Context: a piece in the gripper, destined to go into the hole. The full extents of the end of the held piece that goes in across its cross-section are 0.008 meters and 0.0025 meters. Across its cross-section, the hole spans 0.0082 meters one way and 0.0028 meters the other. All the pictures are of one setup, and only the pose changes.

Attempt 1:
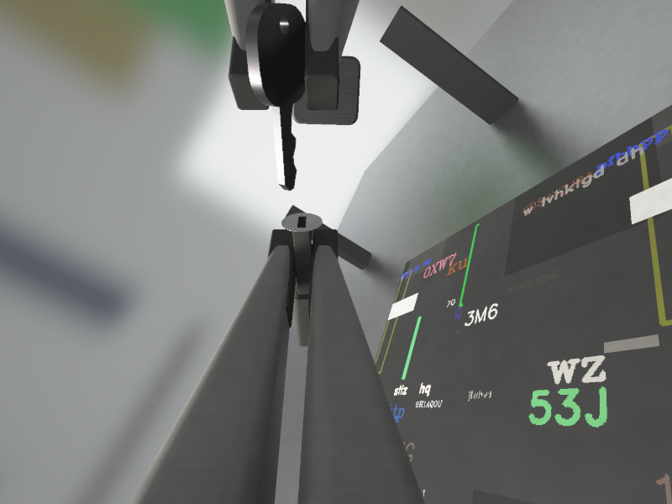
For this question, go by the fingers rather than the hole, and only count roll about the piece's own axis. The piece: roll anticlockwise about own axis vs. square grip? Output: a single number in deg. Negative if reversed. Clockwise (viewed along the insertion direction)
-28
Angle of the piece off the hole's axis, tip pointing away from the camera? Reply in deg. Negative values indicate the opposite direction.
0
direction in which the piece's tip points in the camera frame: [-0.01, 0.84, 0.54]

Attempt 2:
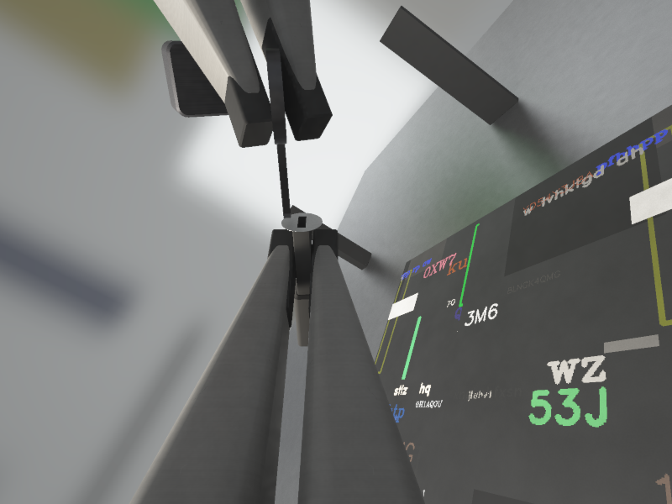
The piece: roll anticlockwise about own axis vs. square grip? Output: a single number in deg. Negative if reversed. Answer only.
-21
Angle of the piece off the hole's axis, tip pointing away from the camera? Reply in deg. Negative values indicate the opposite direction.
1
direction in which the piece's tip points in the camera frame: [0.01, 0.84, 0.55]

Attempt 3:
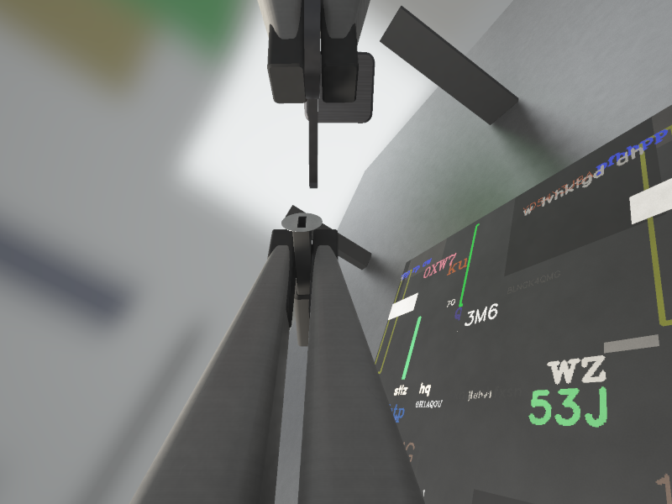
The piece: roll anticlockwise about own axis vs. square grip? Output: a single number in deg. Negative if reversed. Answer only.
0
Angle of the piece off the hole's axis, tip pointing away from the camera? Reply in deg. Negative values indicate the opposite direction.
1
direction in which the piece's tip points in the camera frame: [-0.03, 0.84, 0.54]

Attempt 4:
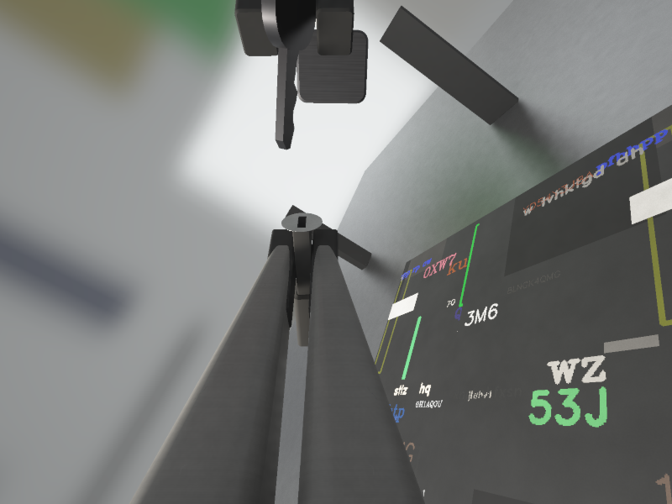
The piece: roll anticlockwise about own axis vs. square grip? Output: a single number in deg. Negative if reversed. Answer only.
-21
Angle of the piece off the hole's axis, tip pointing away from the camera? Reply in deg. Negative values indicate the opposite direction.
-1
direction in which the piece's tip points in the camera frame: [-0.12, 0.86, 0.49]

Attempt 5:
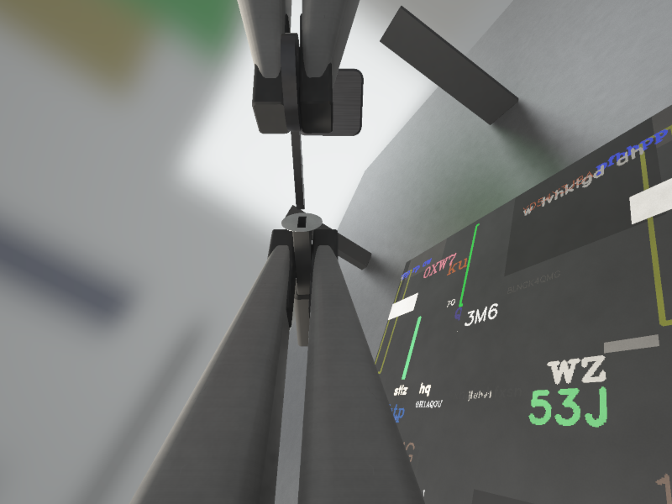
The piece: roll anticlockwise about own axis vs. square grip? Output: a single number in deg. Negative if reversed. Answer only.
0
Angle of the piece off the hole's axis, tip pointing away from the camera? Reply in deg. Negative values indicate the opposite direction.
0
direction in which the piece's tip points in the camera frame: [0.01, 0.85, 0.53]

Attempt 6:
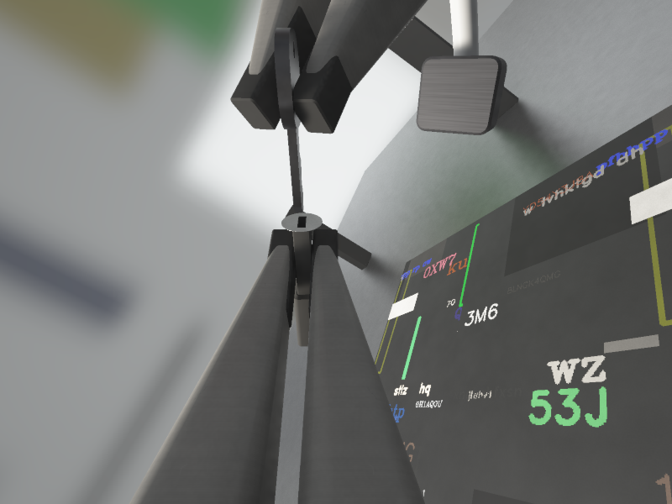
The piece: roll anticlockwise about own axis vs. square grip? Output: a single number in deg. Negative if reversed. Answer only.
30
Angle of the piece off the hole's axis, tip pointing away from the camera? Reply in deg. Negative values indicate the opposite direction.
-3
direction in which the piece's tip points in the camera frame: [0.02, 0.87, 0.49]

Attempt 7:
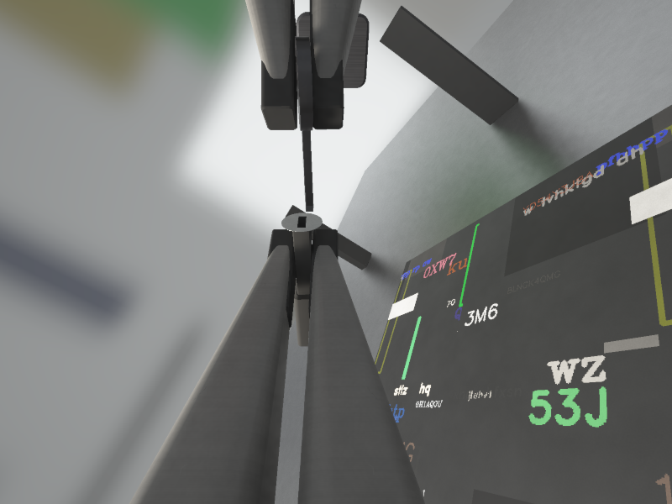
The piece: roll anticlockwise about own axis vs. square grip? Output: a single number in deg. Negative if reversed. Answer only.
5
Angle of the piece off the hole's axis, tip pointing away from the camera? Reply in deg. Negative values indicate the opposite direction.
-6
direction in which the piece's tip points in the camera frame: [0.01, 0.90, 0.44]

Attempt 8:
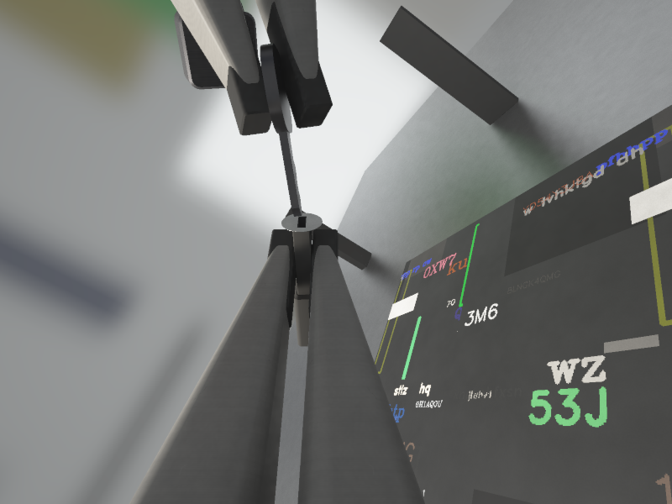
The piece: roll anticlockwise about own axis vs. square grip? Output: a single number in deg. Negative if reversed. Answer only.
-25
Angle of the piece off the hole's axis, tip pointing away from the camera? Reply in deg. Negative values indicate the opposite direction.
-18
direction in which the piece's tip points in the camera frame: [0.14, 0.96, 0.25]
